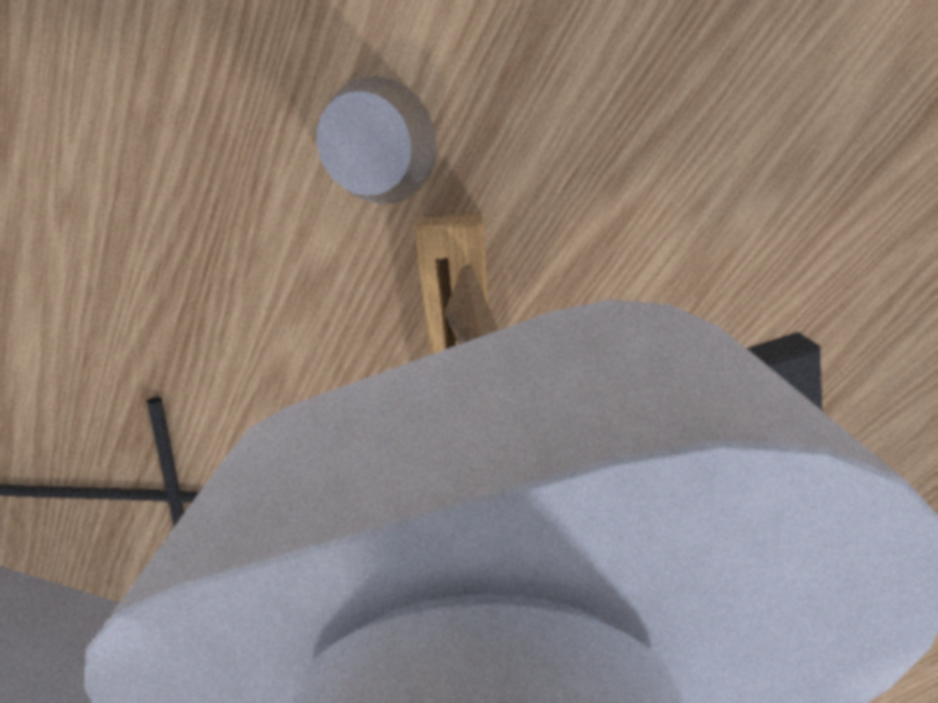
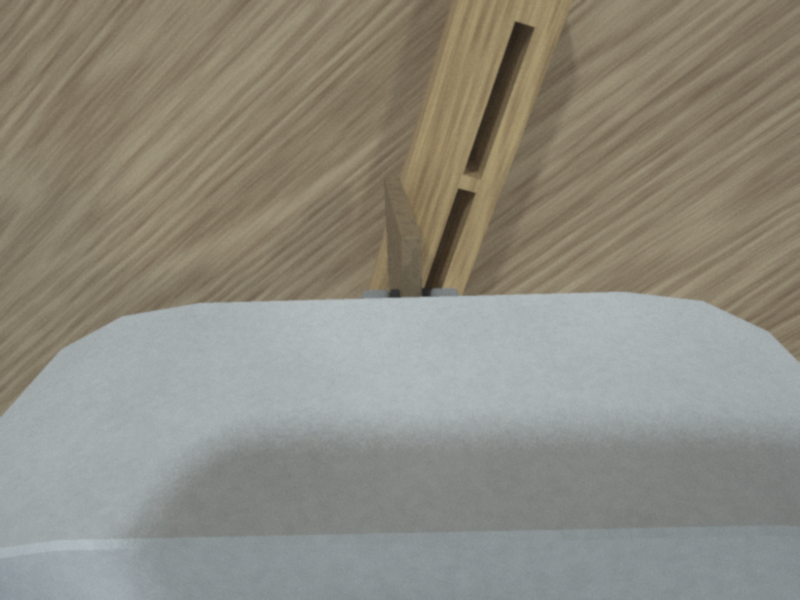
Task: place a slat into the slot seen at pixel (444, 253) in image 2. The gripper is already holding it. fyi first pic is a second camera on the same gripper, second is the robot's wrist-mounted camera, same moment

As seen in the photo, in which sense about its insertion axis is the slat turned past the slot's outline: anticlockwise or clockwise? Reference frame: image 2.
anticlockwise
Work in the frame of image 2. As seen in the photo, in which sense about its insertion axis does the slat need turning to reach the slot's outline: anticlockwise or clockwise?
clockwise
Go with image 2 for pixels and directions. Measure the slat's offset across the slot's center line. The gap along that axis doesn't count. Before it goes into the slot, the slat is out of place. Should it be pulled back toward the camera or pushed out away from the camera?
Pushed out
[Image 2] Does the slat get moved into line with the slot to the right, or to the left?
right
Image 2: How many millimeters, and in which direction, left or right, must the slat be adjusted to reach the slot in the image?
12.0 mm, right
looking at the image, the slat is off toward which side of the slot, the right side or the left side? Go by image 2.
the left side
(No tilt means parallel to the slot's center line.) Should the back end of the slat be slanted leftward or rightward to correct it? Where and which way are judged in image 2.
It should be slanted leftward.
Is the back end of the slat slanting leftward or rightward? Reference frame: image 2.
It slants rightward.
